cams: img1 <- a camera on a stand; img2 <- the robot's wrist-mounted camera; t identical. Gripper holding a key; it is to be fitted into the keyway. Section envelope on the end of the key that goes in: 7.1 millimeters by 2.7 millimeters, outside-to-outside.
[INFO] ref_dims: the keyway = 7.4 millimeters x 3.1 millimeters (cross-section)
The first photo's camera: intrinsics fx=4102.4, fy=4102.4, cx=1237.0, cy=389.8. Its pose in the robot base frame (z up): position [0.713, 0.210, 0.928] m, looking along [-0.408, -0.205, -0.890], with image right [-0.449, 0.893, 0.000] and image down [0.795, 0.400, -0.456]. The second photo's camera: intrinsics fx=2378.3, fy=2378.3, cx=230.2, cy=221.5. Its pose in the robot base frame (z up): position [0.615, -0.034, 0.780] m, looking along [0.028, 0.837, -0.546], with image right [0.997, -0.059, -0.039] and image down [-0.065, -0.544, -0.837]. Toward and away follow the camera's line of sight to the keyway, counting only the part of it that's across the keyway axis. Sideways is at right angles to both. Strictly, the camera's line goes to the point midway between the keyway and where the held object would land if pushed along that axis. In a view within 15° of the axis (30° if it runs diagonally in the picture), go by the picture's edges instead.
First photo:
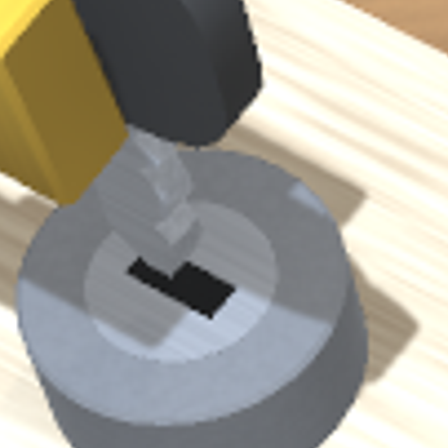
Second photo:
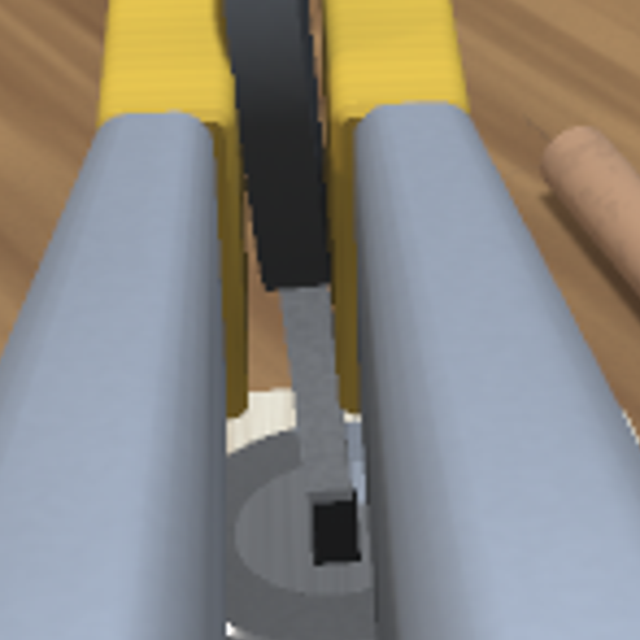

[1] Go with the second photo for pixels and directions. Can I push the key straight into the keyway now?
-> Yes. It's lined up and straight, so guide it straight in.
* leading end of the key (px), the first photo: [171, 256]
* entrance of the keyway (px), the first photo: [181, 280]
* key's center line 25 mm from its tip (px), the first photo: [99, 40]
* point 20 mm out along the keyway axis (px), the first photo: [124, 115]
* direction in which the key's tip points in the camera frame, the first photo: [-0.04, 0.52, 0.86]
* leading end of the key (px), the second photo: [330, 491]
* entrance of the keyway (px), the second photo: [334, 526]
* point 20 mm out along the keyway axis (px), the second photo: [305, 272]
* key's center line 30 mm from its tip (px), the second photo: [279, 86]
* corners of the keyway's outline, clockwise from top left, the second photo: [309, 491], [355, 487], [361, 562], [313, 566]
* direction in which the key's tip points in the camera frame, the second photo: [0.12, 0.83, 0.54]
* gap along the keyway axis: 3 mm
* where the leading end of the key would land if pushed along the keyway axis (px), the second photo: [334, 527]
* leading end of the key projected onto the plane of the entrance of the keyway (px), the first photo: [179, 279]
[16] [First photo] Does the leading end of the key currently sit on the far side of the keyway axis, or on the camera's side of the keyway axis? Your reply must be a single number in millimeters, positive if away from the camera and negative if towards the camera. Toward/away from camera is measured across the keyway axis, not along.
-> 0
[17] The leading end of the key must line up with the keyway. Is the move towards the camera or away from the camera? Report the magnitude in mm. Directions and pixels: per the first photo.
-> 0 mm
